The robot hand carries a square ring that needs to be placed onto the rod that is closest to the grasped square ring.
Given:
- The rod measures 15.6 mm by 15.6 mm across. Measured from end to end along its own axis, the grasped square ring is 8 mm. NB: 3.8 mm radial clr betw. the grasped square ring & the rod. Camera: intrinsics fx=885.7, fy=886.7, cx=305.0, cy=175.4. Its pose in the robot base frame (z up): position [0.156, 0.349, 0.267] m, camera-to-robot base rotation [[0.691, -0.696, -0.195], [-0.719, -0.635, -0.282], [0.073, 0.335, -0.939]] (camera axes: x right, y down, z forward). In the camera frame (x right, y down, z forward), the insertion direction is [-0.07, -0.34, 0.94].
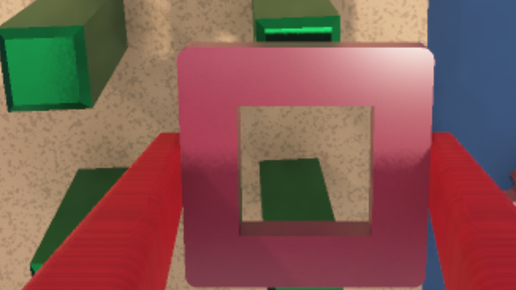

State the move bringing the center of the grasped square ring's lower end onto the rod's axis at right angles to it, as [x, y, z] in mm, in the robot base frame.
[11.4, 11.5, 0.0]
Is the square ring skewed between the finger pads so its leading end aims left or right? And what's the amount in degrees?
0°
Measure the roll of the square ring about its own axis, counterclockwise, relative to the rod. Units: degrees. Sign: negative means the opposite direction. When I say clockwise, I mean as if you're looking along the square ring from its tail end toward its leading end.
-2
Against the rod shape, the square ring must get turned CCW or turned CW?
CCW
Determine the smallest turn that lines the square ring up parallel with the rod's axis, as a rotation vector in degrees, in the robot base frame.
[6, 0, 0]
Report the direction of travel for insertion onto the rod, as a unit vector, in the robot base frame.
[0.00, 0.00, -1.00]
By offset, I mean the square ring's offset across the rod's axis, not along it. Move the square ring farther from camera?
No
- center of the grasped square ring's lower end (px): (305,160)
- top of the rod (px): (299,61)
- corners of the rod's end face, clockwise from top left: (265,29), (331,27), (332,91), (267,94)
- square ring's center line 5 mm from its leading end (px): (305,167)
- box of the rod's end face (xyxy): [265, 27, 332, 94]
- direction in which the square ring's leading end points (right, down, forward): [0.00, -0.27, 0.96]
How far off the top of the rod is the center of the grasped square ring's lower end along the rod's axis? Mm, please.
Unclear from nearly end-on: probably 0 to 16 mm. A look from the side would help.
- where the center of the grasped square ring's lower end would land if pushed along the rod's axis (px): (301,144)
